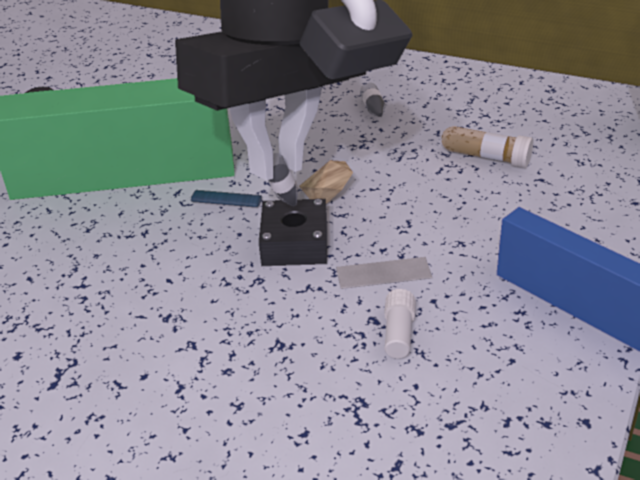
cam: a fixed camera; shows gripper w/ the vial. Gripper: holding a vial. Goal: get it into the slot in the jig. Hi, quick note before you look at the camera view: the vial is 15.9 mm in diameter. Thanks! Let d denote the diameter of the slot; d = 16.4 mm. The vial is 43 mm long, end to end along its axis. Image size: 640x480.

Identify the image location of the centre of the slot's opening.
(293, 219)

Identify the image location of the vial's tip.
(293, 204)

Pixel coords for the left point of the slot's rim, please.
(281, 220)

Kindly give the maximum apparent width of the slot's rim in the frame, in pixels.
24

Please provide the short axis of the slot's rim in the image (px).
14

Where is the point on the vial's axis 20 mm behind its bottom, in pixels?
(284, 185)

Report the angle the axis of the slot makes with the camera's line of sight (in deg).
53

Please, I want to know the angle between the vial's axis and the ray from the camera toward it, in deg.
44

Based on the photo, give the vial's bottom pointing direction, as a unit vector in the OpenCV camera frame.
[0.30, 0.58, 0.75]

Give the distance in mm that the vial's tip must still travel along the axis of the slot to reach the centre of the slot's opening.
12.1 mm

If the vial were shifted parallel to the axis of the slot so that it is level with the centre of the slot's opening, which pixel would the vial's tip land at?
(295, 218)

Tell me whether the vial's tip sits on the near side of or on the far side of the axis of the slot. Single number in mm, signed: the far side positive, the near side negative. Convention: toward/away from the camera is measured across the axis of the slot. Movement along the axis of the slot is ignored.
0.6

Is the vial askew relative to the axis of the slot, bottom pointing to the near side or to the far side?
far side

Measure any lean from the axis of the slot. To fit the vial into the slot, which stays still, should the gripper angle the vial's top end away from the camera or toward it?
Angle the top end 13 degrees away from the camera.

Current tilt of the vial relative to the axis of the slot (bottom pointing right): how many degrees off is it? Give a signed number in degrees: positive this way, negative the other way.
15

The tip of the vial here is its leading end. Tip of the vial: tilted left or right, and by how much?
Right by 15°
